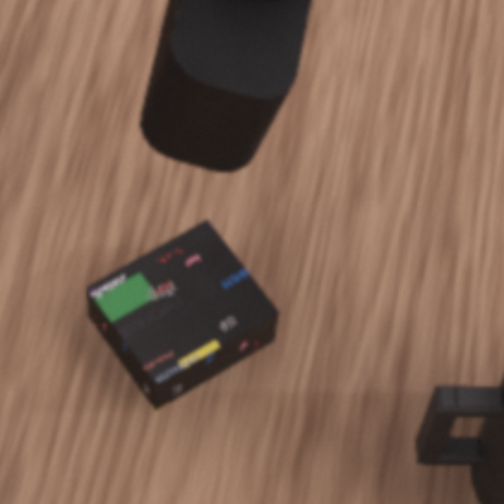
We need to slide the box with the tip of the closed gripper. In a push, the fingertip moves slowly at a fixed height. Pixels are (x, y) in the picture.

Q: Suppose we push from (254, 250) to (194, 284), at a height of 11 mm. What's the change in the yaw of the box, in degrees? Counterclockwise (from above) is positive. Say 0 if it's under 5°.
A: 16
